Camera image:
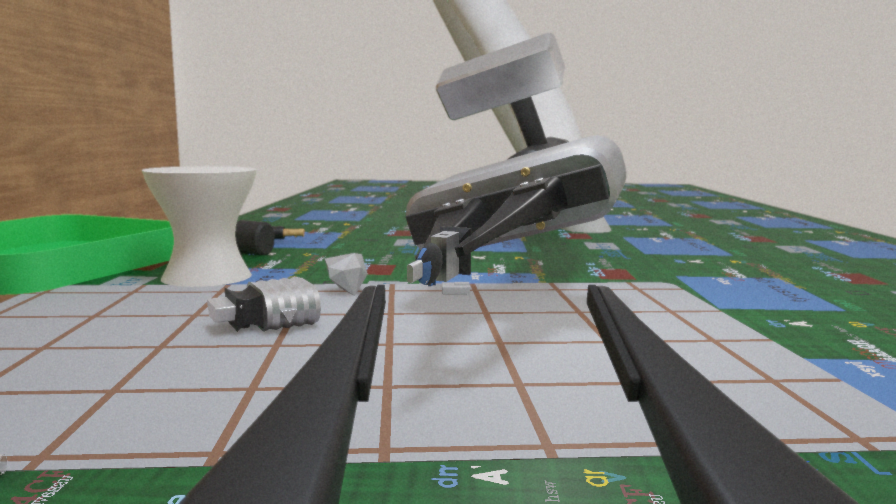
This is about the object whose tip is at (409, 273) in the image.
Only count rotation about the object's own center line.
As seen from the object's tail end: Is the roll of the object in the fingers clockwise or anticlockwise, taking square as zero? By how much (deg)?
Anticlockwise, 17°
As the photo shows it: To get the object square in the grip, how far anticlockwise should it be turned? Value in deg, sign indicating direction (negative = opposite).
17
